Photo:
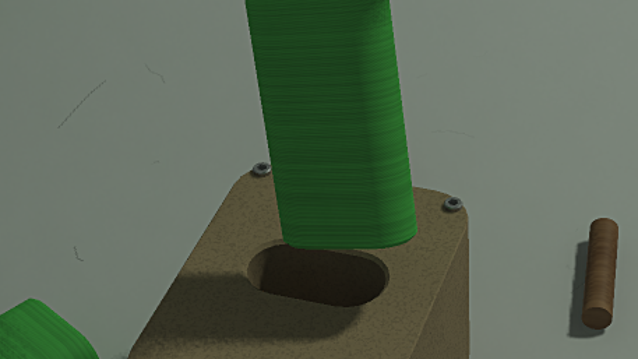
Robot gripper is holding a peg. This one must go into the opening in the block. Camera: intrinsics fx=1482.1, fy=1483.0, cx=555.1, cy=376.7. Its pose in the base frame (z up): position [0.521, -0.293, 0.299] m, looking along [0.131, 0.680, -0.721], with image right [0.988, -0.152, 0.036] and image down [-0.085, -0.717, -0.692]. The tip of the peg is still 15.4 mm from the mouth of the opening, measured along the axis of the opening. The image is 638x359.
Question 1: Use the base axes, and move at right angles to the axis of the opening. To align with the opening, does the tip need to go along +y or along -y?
+y

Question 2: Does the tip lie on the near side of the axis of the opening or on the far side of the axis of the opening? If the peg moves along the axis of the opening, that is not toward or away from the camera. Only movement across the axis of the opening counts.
near side

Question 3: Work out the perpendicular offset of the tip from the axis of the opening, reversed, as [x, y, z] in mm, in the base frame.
[-9.1, 6.5, 0.0]

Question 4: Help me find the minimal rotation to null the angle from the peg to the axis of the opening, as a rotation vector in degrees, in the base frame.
[24, 3, 0]

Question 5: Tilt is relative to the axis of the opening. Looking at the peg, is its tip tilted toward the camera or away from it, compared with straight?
toward

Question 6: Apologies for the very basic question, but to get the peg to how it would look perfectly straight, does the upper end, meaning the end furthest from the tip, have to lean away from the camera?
No

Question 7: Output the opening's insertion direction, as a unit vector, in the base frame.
[0.00, 0.00, -1.00]

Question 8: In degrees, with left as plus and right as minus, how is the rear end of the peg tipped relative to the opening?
+3°

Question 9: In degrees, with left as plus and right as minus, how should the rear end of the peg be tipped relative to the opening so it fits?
-3°
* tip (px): (350, 239)
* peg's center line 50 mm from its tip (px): (320, 27)
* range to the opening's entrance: 37.3 cm
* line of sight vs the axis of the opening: 48°
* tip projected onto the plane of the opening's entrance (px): (354, 286)
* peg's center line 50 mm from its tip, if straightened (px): (335, 61)
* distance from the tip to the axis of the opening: 1.1 cm
